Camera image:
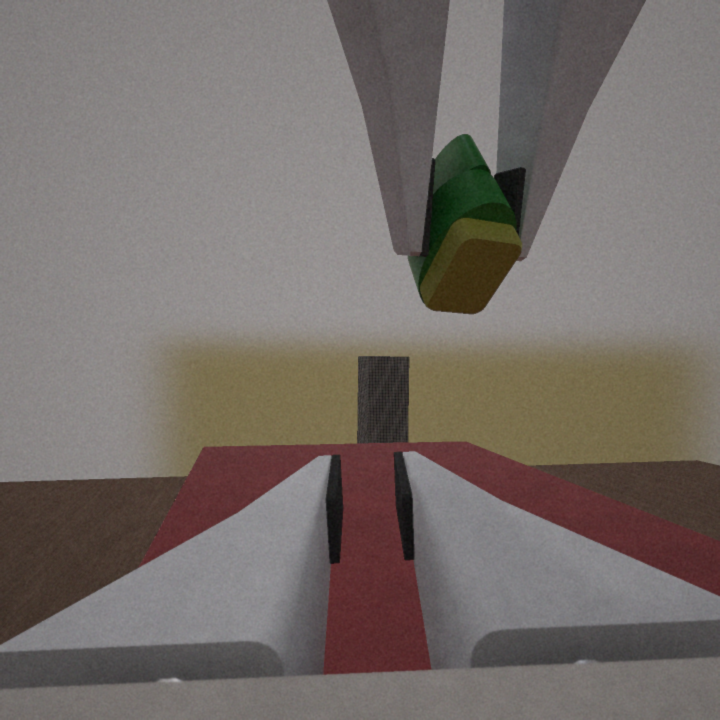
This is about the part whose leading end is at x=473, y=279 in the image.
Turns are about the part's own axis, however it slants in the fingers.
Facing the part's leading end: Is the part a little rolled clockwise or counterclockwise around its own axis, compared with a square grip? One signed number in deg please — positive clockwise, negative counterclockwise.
5
